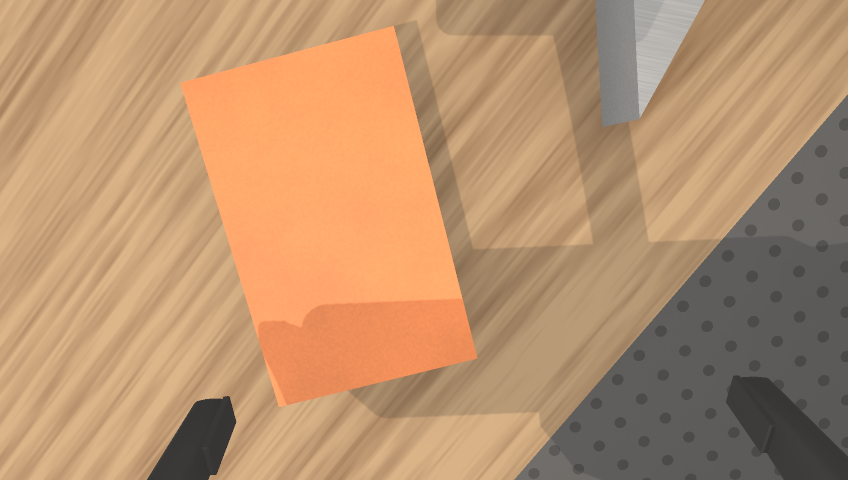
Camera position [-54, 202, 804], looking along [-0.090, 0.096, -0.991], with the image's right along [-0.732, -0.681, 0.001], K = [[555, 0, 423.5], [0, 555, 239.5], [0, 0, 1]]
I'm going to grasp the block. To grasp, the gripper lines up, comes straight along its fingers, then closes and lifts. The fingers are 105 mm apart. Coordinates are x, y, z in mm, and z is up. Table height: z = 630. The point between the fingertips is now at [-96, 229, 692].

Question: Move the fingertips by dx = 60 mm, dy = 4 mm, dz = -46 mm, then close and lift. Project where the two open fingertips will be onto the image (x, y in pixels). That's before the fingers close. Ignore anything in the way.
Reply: [118, 214] and [486, 198]

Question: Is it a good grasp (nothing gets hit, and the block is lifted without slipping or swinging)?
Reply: Yes.
